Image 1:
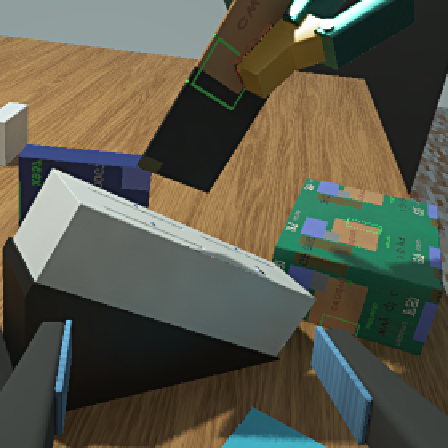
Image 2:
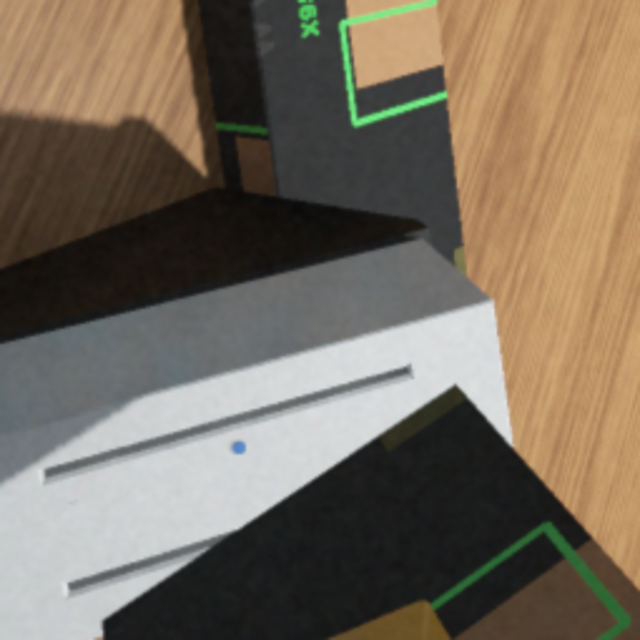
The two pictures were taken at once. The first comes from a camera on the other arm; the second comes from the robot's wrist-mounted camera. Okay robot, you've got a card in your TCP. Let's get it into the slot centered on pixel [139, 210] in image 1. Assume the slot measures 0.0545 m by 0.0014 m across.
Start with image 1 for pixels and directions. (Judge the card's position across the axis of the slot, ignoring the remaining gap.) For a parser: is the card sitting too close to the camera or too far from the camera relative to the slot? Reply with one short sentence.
It is too close to the camera.

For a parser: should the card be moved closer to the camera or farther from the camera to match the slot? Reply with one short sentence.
It should be moved farther from the camera.

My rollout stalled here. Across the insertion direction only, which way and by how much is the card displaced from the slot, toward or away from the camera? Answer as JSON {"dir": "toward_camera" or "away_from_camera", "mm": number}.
{"dir": "toward_camera", "mm": 14}

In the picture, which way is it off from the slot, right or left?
right
